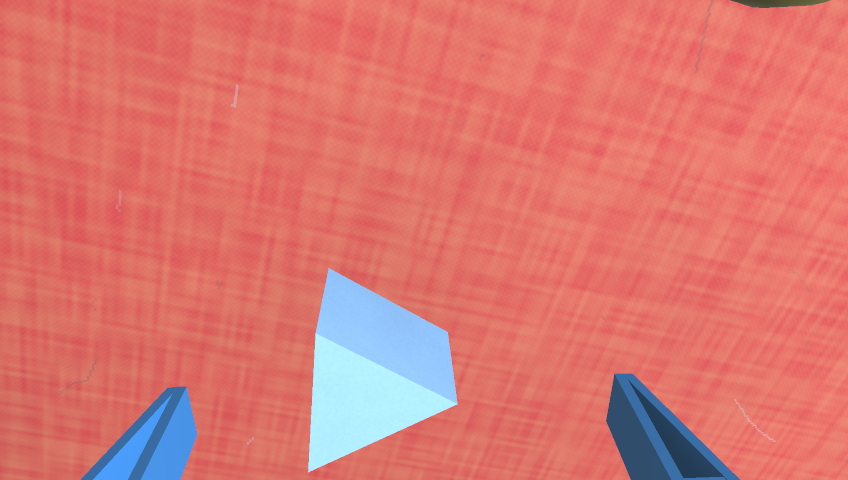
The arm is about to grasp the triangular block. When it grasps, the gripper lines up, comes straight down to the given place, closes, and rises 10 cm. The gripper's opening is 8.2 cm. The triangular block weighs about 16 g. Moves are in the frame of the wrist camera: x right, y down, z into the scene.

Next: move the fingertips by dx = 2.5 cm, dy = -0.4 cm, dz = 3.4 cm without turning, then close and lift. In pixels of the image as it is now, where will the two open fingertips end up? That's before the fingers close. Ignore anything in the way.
(346, 355) and (667, 345)

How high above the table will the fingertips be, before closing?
0.7 cm

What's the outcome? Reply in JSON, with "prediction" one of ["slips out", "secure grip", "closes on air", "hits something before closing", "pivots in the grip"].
{"prediction": "hits something before closing"}

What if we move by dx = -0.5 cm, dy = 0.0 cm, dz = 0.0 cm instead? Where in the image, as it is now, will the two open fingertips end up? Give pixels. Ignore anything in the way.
(167, 411) and (586, 397)
